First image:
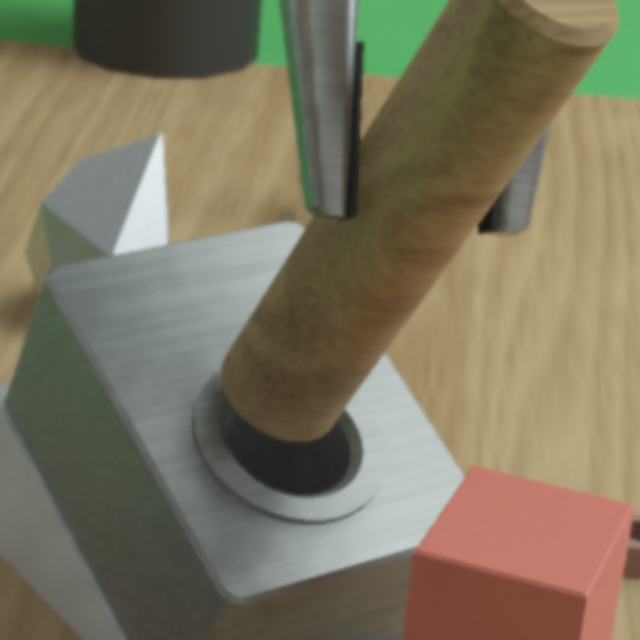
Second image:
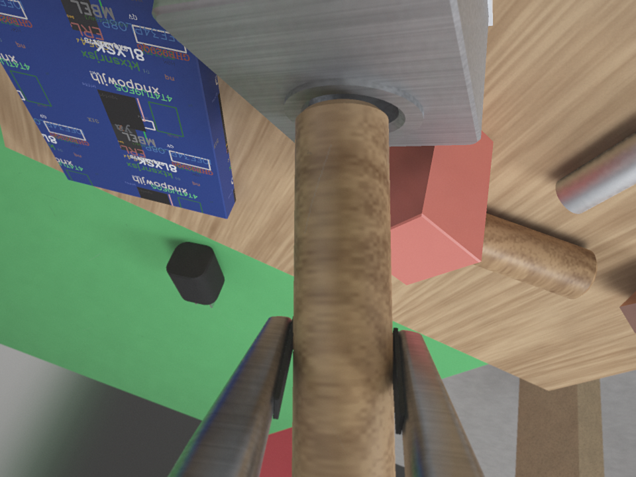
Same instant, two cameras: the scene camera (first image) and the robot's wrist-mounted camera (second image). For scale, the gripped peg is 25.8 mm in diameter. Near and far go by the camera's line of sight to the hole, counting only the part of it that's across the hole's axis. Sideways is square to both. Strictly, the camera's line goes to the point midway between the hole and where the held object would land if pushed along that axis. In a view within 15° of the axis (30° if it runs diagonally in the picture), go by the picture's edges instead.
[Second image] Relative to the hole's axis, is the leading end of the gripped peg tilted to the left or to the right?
left

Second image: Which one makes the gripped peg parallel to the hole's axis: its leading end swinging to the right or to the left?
right

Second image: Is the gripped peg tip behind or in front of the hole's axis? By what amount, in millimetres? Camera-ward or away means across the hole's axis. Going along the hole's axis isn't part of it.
7.6 mm in front

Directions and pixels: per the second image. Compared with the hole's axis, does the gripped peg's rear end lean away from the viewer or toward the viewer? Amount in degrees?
0°

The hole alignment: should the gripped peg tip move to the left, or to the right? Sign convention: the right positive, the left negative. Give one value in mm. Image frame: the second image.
3.2
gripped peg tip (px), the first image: x=275, y=395
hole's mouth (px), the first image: x=291, y=435
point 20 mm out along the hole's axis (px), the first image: x=323, y=373
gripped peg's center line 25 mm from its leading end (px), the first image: x=328, y=317
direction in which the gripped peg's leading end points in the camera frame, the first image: [-0.39, 0.58, 0.72]
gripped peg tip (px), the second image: x=341, y=115
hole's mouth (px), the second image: x=352, y=117
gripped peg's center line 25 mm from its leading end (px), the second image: x=342, y=203
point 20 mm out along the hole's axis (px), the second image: x=345, y=182
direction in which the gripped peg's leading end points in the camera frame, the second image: [0.00, -0.99, 0.15]
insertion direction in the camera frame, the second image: [0.11, -0.98, 0.15]
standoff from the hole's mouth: 3.0 mm
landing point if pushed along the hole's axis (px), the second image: x=342, y=105
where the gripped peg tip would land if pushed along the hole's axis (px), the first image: x=271, y=404

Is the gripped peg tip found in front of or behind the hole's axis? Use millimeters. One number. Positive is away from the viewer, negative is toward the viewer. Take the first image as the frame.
5.1

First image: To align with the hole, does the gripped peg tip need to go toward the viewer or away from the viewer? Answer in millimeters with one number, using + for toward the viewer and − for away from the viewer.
5.1
